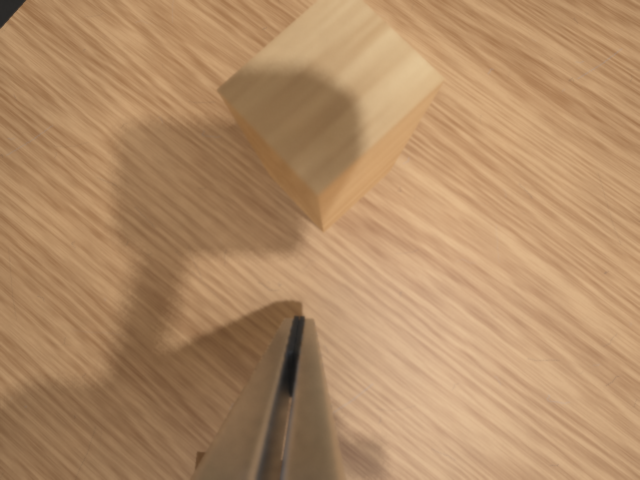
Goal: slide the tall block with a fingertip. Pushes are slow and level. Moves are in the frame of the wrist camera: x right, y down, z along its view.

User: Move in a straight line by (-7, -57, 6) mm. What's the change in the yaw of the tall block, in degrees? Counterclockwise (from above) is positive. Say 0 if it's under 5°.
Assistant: -21
